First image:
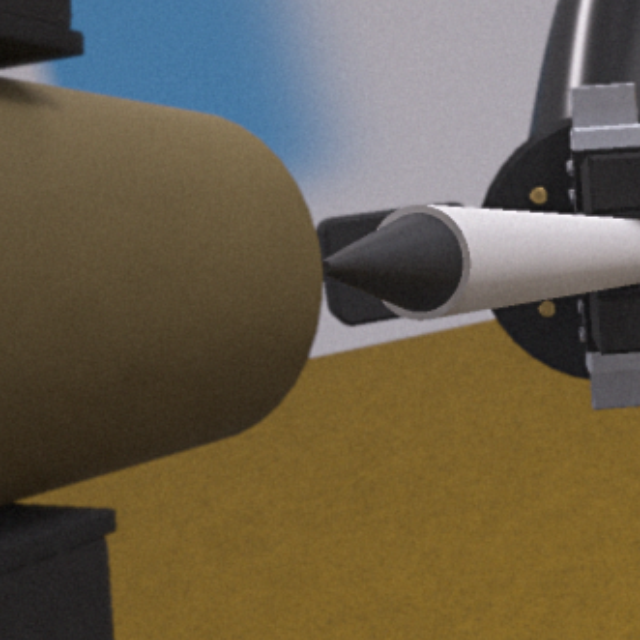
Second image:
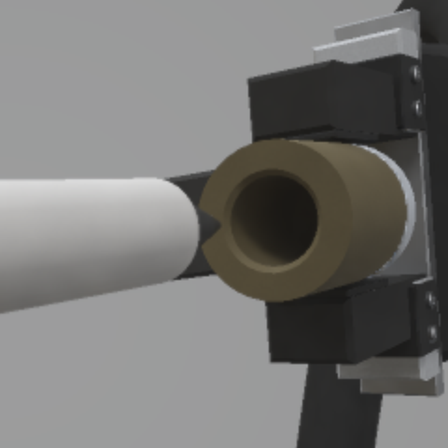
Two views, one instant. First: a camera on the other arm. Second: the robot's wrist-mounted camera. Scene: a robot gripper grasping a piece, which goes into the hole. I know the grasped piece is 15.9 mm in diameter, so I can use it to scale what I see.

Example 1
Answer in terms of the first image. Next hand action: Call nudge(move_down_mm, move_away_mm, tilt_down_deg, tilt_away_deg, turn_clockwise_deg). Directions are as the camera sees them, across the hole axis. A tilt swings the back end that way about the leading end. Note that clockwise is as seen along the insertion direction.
nudge(0.3, -0.2, 0, 0, 0)
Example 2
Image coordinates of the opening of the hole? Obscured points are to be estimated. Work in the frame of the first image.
(182, 278)
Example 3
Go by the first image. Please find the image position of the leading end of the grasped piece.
(324, 267)
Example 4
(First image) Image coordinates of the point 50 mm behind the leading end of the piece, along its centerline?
(506, 258)
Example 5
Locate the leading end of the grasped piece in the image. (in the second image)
(216, 225)
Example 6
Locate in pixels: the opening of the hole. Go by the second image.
(270, 221)
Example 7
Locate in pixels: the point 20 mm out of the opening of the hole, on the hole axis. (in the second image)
(220, 226)
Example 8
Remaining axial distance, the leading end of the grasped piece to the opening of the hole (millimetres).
22 mm
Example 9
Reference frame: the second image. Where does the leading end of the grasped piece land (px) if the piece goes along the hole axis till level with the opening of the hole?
(271, 219)
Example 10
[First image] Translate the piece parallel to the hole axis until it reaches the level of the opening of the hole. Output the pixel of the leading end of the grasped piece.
(180, 274)
